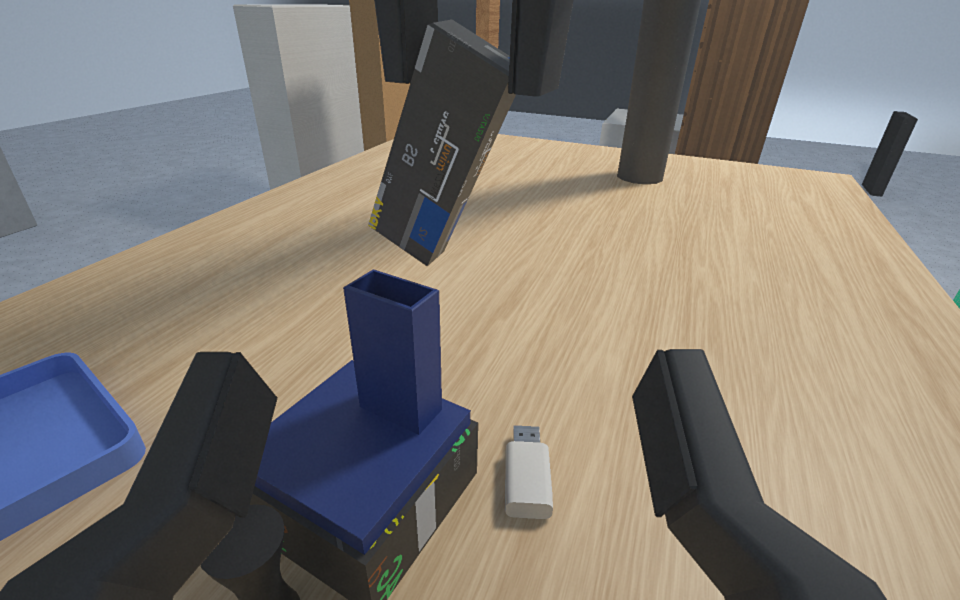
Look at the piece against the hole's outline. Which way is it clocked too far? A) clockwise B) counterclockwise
B
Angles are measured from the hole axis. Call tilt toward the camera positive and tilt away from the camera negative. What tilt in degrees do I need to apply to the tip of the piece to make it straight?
+17.7°
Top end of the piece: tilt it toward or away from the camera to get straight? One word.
away
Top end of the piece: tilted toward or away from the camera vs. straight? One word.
toward
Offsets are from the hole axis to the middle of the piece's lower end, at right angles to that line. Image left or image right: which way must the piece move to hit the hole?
Image left
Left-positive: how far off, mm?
-6.1 mm
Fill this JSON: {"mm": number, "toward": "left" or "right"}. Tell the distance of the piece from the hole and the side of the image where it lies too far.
{"mm": 6.1, "toward": "right"}
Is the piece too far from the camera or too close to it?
Too far from the camera, by 8.2 mm.
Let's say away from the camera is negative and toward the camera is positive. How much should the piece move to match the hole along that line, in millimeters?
+8.2 mm
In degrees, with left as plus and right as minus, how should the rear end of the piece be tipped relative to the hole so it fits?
+18.0°
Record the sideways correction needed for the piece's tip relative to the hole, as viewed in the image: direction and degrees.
Right, 18.0°
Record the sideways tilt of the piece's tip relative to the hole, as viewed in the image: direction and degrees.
Left, 18.0°
